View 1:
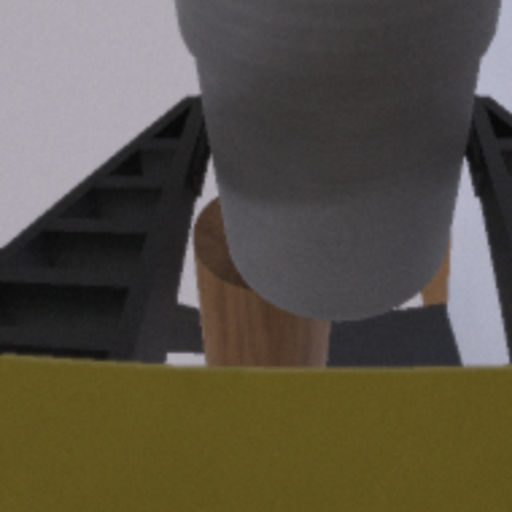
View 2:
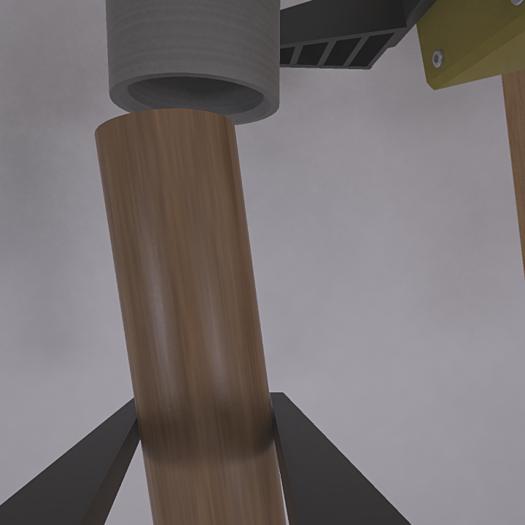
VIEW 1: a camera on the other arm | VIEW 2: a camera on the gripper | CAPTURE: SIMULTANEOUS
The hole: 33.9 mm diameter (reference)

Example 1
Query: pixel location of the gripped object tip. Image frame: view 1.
(265, 233)

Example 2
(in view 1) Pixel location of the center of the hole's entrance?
(338, 223)

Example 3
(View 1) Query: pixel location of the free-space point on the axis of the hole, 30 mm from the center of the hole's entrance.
(338, 304)

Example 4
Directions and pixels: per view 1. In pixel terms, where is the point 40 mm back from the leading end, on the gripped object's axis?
(265, 345)

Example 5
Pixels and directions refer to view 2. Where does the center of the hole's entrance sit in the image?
(197, 105)

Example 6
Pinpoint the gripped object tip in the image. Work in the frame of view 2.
(167, 134)

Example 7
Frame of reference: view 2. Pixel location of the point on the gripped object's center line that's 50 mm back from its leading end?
(198, 355)

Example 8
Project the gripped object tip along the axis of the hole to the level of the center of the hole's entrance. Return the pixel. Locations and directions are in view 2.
(166, 83)

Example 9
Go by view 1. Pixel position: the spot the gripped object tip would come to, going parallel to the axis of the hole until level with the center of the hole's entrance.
(261, 201)

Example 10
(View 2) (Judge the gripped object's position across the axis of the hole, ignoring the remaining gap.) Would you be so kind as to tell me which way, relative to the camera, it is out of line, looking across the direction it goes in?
Toward the camera

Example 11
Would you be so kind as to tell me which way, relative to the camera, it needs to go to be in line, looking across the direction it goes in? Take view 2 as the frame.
Away from the camera

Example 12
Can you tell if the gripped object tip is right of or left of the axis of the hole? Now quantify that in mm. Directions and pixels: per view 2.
left, 7 mm

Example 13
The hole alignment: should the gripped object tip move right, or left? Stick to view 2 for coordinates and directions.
right

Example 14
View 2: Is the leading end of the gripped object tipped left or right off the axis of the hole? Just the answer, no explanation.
left

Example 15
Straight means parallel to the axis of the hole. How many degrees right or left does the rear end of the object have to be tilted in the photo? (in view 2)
7° left.

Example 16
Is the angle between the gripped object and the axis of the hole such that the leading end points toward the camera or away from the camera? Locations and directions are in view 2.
away
